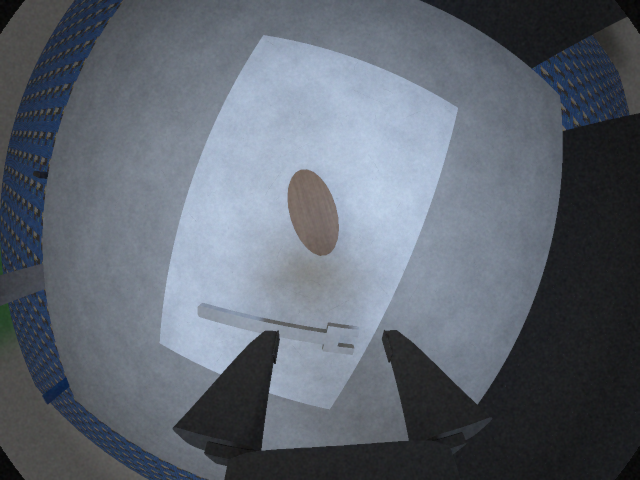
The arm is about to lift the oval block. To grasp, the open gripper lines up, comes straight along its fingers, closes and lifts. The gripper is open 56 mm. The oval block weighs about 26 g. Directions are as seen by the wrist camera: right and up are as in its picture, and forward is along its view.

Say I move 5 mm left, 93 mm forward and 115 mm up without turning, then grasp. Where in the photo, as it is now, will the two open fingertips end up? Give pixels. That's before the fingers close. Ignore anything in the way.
[291, 170] and [351, 171]

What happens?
The fingers miss it, and close on air.
